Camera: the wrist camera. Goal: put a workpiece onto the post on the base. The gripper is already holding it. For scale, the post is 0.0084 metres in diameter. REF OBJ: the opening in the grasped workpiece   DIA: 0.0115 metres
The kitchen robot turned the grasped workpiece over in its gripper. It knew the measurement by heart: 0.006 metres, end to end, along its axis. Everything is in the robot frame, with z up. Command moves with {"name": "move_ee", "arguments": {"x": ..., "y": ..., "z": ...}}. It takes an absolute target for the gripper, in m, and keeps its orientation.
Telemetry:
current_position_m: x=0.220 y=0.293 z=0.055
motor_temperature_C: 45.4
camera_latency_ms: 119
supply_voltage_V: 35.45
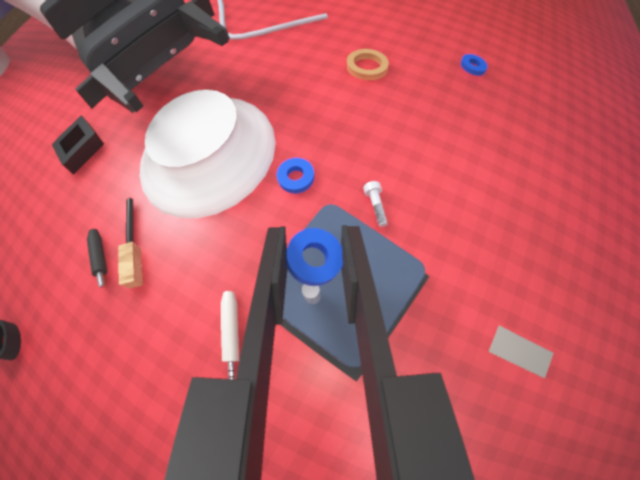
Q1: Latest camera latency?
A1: 119 ms
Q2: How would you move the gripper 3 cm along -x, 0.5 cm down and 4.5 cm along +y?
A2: {"name": "move_ee", "arguments": {"x": 0.190, "y": 0.338, "z": 0.050}}
